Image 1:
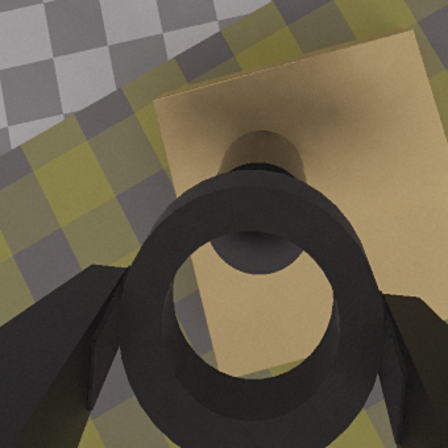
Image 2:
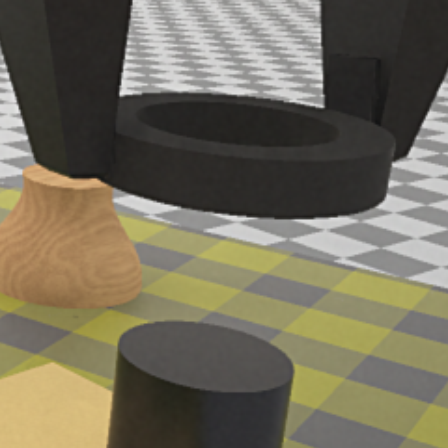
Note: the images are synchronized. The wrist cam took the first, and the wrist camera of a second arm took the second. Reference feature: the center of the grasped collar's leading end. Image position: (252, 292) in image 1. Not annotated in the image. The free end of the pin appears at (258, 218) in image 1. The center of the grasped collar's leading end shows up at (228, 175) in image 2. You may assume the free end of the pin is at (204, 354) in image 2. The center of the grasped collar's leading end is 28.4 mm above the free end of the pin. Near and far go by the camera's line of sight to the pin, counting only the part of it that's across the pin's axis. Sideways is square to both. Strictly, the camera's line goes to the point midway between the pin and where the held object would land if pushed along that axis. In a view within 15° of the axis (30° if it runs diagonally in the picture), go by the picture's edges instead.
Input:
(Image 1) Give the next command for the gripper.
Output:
It's lined up and straight, so guide it straight on.
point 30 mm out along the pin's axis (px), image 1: (252, 298)
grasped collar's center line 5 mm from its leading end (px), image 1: (251, 312)
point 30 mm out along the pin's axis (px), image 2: (229, 164)
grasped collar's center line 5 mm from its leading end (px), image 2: (232, 141)
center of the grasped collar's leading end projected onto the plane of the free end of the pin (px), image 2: (204, 354)
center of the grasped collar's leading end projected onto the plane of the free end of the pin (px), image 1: (258, 218)
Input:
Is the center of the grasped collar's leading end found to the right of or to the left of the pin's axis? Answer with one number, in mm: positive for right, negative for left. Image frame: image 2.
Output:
0.0
